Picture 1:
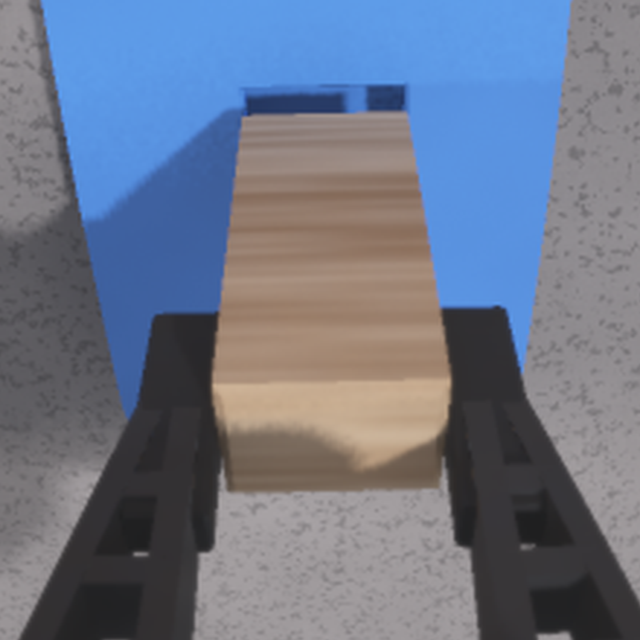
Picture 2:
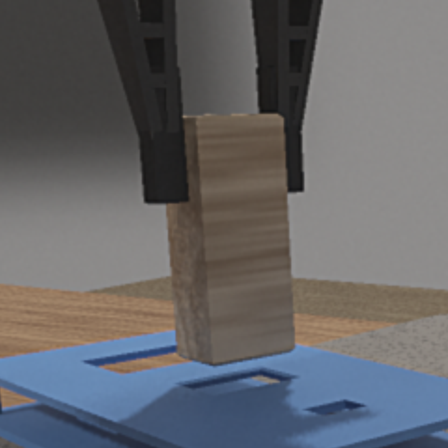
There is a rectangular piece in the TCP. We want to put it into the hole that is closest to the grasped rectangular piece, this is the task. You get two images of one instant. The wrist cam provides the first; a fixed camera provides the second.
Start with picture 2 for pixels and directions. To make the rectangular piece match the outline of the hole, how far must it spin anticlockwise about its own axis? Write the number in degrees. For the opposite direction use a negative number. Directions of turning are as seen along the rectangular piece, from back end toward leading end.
0
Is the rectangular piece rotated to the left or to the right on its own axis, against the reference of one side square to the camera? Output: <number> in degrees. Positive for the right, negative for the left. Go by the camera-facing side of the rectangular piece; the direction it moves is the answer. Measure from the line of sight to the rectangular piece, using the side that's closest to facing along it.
+32
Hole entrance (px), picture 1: (325, 137)
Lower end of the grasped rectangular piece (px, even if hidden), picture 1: (326, 158)
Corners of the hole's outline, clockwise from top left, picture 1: (243, 91), (404, 87), (402, 182), (250, 185)
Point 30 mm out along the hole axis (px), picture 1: (327, 237)
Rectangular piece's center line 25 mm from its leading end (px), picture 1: (328, 245)
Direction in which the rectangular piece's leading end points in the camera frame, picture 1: [0.01, -0.68, 0.73]
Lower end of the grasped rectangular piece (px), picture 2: (236, 355)
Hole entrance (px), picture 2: (238, 380)
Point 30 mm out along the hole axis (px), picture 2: (231, 272)
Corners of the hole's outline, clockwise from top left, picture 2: (177, 383), (259, 367), (297, 377), (214, 394)
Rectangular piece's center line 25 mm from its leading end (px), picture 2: (231, 265)
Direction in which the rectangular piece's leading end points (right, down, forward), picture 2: [0.02, 0.97, 0.22]
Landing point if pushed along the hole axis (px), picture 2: (238, 380)
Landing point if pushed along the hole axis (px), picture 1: (325, 138)
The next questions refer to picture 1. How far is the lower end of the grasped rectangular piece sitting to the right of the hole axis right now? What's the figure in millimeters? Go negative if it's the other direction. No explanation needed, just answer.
0.0
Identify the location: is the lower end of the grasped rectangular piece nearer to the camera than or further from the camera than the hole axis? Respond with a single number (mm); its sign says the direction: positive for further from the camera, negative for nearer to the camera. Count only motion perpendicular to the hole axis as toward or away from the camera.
+0.1
